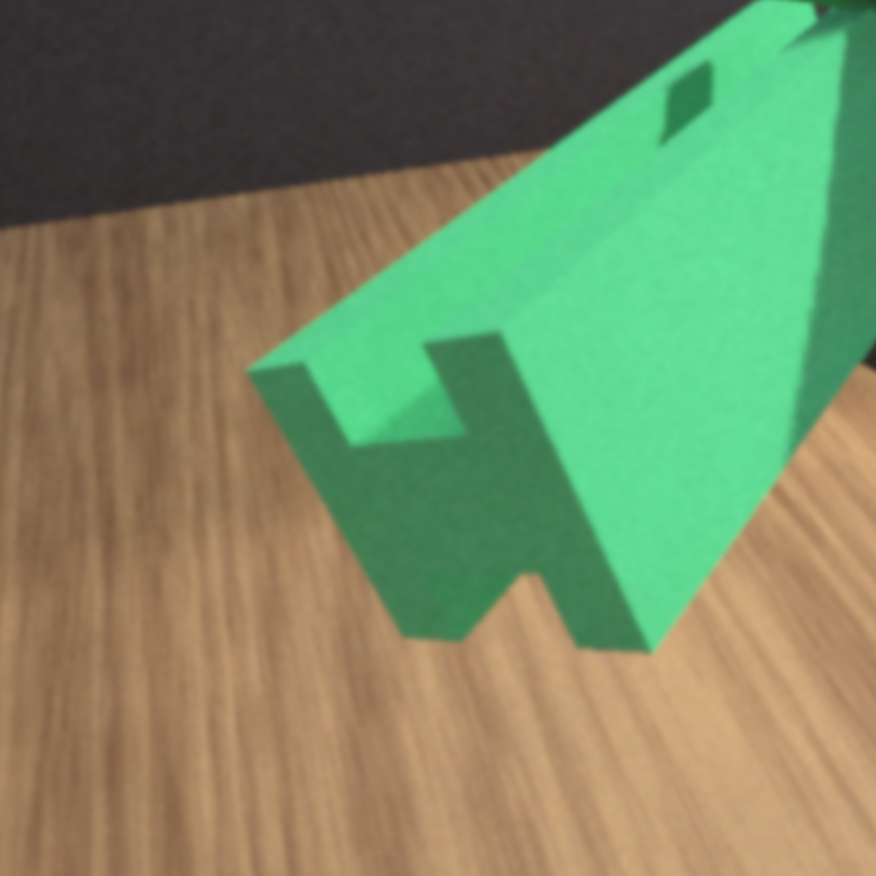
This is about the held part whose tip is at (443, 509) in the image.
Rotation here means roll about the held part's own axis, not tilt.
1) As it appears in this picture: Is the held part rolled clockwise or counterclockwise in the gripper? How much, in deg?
Counterclockwise, 23.2°
